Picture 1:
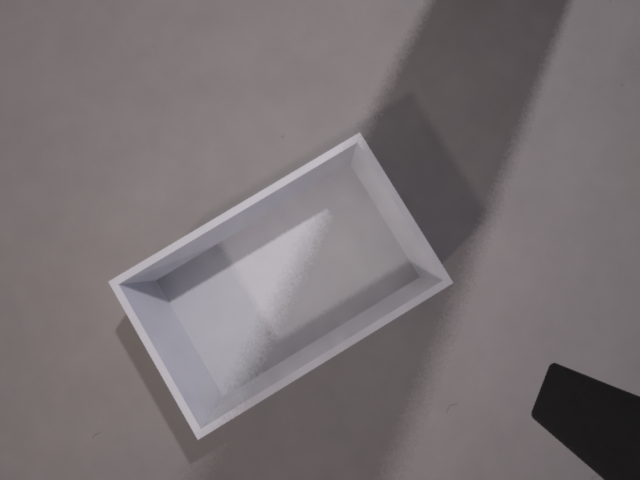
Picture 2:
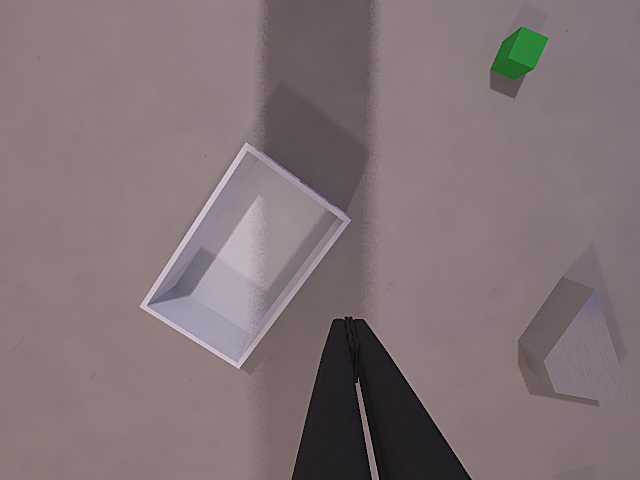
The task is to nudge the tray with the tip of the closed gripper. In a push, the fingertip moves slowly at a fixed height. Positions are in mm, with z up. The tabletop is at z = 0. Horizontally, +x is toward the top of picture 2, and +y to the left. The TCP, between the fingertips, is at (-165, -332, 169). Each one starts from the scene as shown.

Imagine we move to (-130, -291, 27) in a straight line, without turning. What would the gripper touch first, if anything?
Nothing

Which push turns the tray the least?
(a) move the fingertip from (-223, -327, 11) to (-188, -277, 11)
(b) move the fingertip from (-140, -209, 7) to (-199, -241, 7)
(a)

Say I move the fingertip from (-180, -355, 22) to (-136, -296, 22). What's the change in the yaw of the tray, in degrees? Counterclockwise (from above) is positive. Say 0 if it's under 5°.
26

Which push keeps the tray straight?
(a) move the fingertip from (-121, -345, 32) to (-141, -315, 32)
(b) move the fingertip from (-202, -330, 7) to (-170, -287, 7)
(a)

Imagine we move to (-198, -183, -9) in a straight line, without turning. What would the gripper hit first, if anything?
The tray

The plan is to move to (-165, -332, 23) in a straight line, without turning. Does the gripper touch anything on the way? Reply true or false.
true

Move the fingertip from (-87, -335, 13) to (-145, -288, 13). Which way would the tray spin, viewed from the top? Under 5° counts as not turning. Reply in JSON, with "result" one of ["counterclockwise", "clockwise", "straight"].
{"result": "straight"}

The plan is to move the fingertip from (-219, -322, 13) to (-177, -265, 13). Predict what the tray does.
It slides along with almost no turn.

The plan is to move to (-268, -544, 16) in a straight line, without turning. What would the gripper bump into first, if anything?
The trapezoidal steel block
